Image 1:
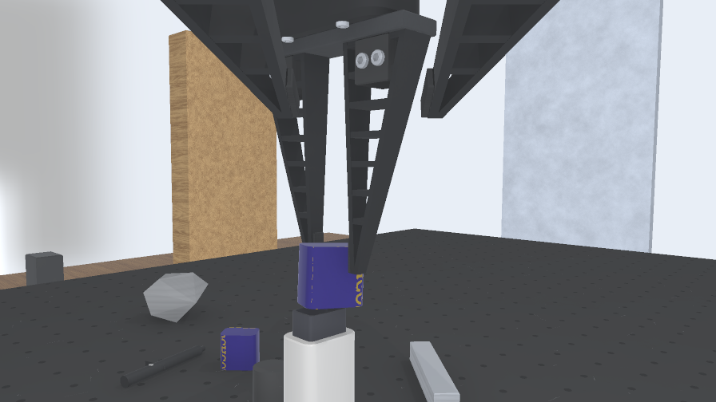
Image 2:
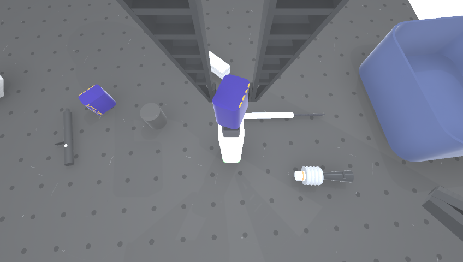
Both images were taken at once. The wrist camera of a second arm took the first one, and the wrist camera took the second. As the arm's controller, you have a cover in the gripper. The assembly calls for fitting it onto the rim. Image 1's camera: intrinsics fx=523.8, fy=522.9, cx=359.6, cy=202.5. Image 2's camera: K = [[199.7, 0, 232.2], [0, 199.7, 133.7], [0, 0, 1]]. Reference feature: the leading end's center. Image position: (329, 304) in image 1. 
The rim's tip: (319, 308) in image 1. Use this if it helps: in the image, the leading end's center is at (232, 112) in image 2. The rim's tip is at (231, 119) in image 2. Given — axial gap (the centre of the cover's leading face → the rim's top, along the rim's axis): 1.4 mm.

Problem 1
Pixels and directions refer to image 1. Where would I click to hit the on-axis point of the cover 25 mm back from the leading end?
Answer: (331, 245)
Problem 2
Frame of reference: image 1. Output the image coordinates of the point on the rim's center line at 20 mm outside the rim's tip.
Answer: (319, 262)
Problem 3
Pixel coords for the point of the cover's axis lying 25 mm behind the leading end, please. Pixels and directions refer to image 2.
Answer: (231, 92)
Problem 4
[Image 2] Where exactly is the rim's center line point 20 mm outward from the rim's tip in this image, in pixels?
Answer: (230, 106)
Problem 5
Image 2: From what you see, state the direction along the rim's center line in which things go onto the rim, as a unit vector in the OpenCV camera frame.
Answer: [0.00, 0.35, 0.94]
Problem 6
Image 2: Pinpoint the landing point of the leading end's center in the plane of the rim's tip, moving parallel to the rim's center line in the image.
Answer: (232, 113)
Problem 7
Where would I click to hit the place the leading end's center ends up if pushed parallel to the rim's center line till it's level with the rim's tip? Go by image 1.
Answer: (329, 307)
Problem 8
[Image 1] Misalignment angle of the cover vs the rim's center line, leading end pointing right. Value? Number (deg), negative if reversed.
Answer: -2
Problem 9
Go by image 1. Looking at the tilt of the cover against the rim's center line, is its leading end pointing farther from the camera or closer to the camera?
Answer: Closer
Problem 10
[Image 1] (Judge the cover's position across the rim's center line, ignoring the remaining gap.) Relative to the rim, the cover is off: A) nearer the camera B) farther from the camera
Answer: B
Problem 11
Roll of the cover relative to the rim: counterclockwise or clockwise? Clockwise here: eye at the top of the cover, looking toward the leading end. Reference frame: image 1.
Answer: Clockwise
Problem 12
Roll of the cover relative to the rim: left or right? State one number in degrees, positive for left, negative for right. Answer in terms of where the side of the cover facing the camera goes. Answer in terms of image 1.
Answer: 21
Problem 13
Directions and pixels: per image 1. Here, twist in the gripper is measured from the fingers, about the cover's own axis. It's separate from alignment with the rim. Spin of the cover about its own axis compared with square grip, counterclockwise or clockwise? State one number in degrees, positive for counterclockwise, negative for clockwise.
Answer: -21
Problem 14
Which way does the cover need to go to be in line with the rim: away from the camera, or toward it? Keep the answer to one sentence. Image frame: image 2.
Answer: It needs to go toward the camera.
